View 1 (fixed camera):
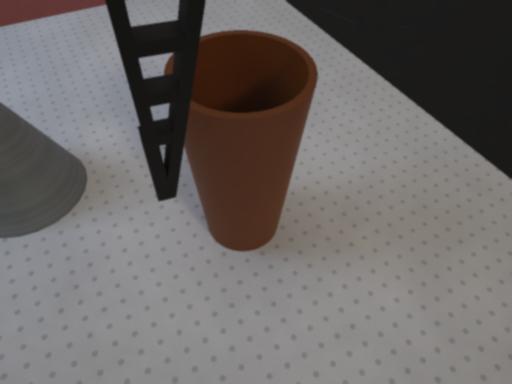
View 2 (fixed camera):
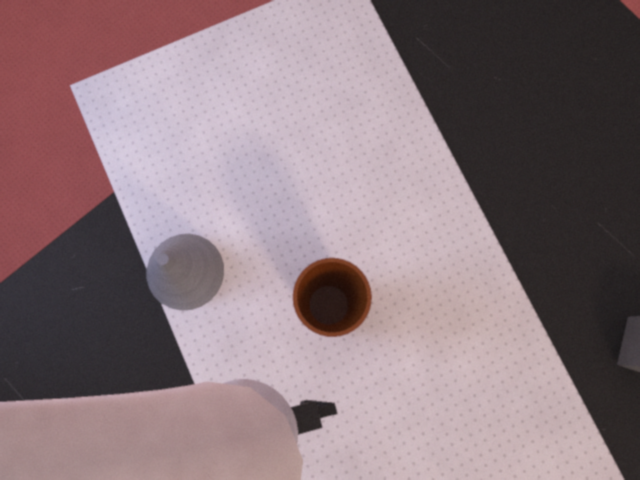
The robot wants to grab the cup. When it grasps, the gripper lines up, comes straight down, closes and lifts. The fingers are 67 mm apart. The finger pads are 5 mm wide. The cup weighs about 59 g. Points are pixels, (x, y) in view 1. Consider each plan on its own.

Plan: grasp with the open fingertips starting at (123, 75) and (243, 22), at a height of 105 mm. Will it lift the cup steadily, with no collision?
No

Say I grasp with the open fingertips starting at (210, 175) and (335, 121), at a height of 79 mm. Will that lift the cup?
No.

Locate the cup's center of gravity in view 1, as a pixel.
(242, 162)
